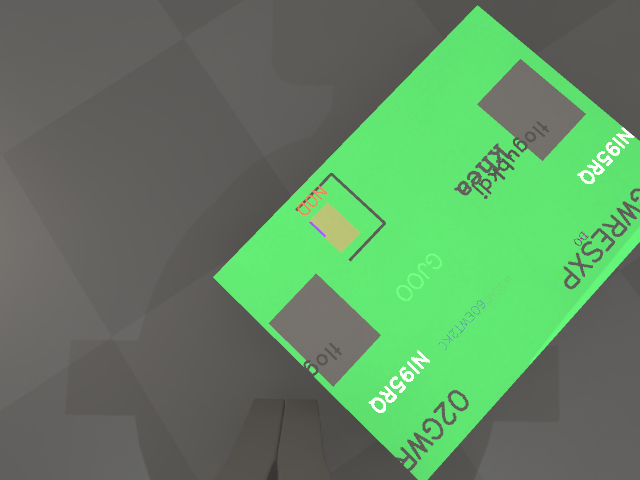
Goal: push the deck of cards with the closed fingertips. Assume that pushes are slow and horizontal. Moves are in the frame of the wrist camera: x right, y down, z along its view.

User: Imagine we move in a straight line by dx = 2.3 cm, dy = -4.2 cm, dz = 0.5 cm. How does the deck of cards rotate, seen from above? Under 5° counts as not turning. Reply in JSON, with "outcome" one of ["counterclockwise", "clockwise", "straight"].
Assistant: {"outcome": "clockwise"}
